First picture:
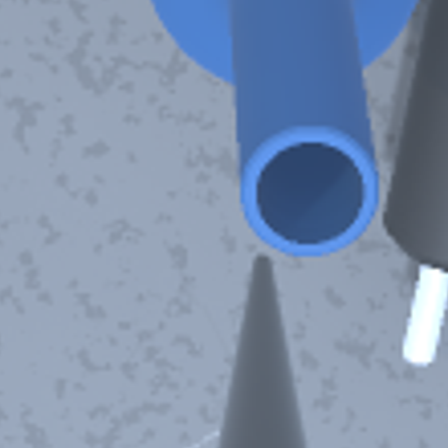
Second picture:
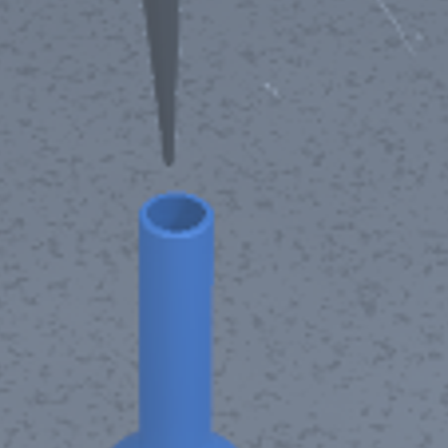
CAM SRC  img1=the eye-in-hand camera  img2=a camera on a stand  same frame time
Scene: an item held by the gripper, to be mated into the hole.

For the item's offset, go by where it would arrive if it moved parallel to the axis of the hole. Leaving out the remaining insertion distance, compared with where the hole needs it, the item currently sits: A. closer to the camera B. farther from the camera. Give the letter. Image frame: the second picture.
A
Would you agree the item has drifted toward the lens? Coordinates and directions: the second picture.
Yes
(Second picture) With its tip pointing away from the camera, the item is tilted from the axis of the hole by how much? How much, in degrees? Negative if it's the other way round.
1
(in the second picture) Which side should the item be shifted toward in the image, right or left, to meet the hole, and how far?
Right, 1.2 mm
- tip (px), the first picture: (262, 263)
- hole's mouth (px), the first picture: (310, 193)
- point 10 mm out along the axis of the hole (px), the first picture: (315, 240)
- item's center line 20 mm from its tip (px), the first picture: (262, 362)
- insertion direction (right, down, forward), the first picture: [-0.03, -0.59, 0.80]
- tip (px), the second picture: (168, 162)
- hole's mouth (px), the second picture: (176, 213)
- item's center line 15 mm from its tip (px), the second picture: (165, 87)
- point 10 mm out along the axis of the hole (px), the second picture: (176, 165)
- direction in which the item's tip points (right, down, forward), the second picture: [0.10, 0.81, 0.58]
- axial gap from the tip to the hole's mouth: 13.8 mm
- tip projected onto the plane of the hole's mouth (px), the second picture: (168, 229)
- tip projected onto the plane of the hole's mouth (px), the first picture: (258, 198)
